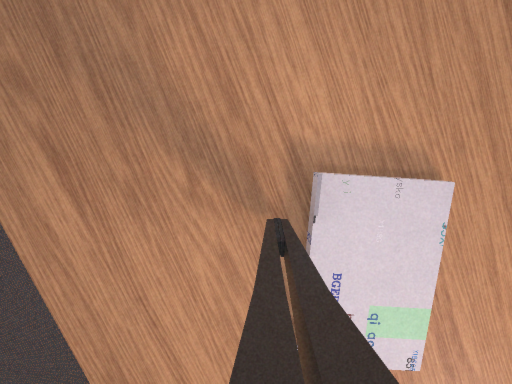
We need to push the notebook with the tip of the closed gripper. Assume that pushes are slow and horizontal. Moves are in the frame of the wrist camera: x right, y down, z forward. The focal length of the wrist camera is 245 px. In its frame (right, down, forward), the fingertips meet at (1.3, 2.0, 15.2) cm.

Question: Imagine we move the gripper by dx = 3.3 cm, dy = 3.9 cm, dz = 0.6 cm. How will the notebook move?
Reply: It slides, and turns counterclockwise by about 10° (seen from above).
